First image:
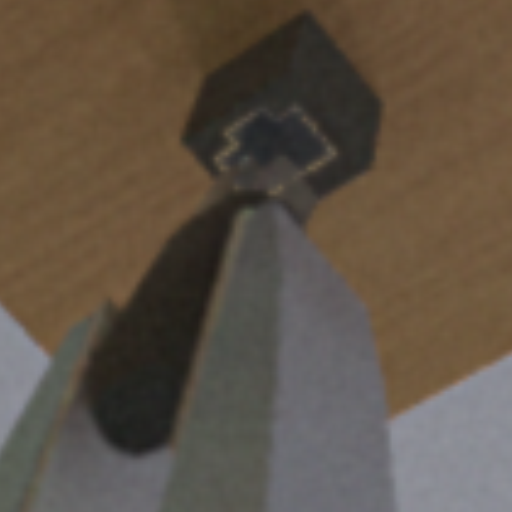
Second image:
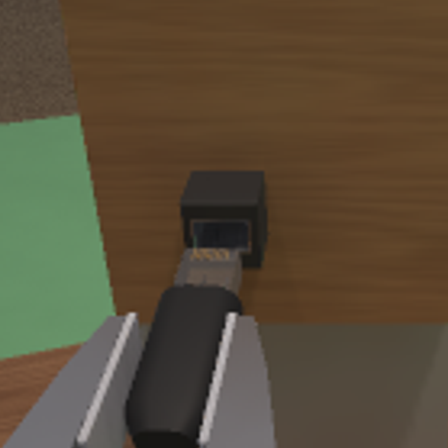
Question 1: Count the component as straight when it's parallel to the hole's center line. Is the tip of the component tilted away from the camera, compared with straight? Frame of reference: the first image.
Yes
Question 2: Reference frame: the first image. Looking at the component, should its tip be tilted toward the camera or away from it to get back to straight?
toward
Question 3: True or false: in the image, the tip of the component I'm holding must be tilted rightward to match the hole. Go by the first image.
False
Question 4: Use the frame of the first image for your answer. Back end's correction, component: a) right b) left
a
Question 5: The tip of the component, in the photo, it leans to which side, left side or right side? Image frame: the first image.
right
